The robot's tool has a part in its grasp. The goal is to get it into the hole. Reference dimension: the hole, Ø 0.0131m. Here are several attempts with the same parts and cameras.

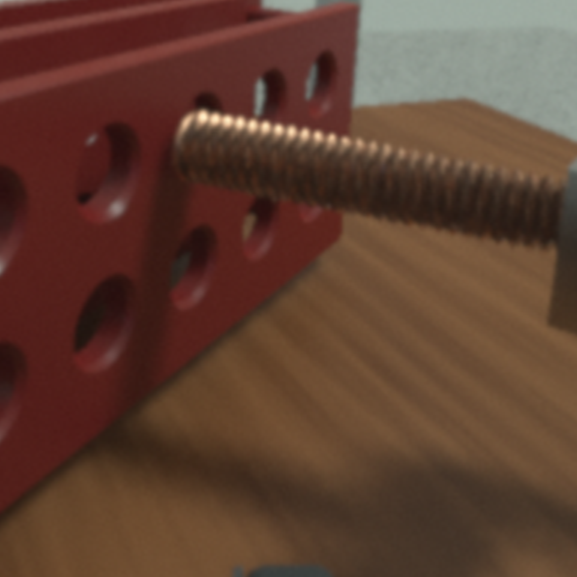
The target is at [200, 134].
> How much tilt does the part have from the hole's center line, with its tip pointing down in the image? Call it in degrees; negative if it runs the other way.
2
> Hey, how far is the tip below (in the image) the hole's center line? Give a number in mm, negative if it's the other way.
2.2
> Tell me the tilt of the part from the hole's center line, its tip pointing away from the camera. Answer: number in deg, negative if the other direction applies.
-4
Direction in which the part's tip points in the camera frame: [-0.93, -0.14, 0.33]
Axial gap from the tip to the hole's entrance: 1.4 mm

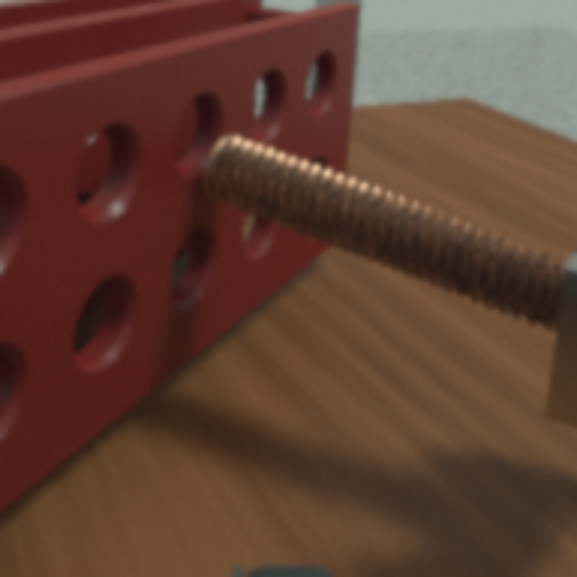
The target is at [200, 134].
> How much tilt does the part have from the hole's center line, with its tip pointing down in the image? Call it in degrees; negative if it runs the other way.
-7
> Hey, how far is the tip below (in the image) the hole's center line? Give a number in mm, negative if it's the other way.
4.4
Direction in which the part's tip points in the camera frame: [-0.87, -0.28, 0.40]
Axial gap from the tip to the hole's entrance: 1.7 mm

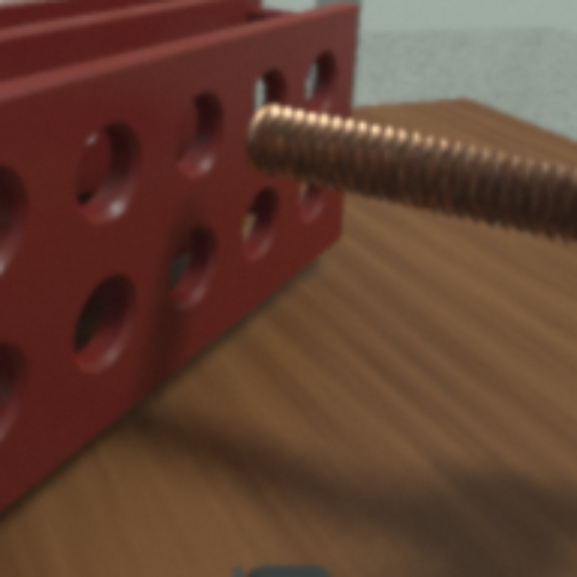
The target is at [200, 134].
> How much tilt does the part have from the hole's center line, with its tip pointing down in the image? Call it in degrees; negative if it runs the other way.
0
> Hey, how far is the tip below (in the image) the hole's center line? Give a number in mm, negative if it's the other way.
-1.6
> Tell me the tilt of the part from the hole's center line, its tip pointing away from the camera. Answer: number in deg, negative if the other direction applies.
0
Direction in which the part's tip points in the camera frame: [-0.90, -0.16, 0.40]
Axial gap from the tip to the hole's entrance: 10.7 mm

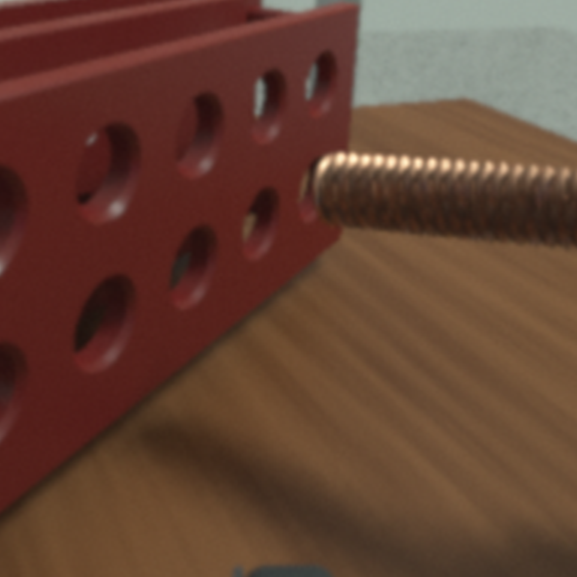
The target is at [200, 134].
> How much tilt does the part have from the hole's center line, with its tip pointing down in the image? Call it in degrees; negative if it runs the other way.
8
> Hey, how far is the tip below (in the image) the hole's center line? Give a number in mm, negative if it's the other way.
4.2
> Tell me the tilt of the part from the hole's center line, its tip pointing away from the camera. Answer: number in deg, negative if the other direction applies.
8
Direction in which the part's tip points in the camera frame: [-0.87, 0.00, 0.50]
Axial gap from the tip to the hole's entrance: 25.0 mm

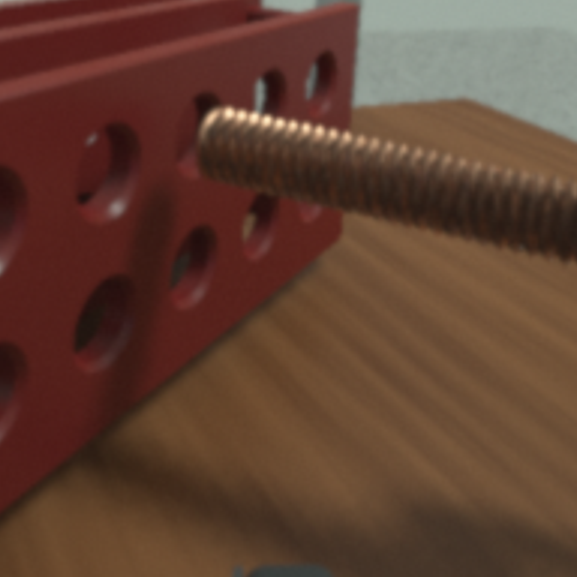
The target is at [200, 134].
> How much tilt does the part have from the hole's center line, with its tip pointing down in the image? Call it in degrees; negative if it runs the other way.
0
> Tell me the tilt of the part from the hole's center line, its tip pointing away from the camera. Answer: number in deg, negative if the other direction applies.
0
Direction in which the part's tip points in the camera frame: [-0.90, -0.16, 0.40]
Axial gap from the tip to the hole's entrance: 7.6 mm

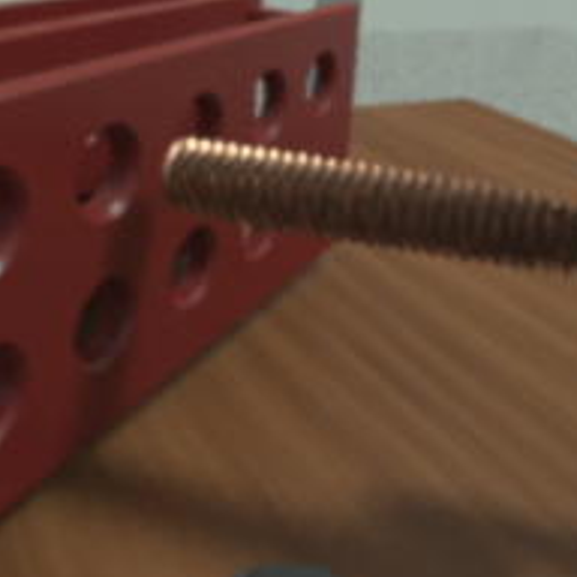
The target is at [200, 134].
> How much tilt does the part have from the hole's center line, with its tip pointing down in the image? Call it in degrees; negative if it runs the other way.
4
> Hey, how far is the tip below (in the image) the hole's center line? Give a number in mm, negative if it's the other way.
7.2
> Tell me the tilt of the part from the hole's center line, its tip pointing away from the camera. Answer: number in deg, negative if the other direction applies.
-5
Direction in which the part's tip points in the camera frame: [-0.94, -0.10, 0.31]
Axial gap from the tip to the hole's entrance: 6.0 mm

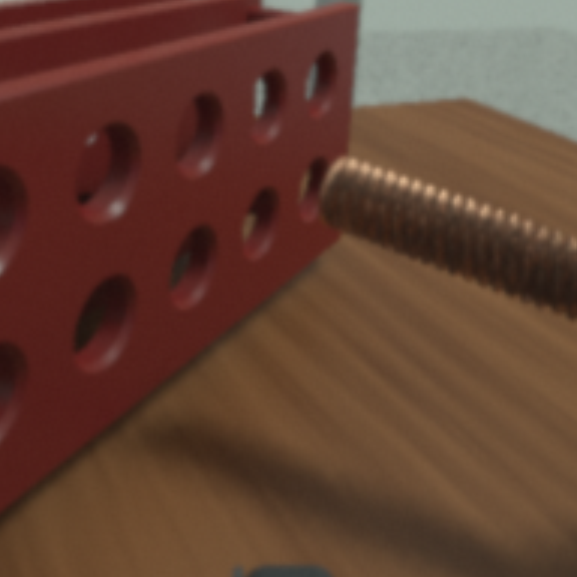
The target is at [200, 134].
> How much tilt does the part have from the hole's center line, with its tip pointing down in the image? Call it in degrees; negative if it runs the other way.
-7
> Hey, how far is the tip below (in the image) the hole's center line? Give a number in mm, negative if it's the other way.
4.1
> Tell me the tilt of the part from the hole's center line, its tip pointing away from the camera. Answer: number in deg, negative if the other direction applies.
1
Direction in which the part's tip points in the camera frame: [-0.86, -0.26, 0.43]
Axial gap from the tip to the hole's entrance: 25.7 mm

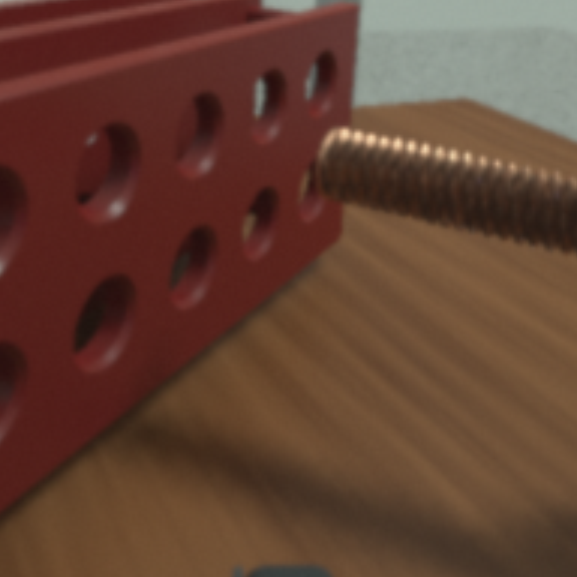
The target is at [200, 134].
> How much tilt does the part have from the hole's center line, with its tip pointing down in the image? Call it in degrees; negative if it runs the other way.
0
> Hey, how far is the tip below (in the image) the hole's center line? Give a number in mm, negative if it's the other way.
0.0
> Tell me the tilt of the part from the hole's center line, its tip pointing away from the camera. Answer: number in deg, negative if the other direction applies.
0
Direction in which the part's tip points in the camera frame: [-0.90, -0.16, 0.40]
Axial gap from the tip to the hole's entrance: 24.5 mm
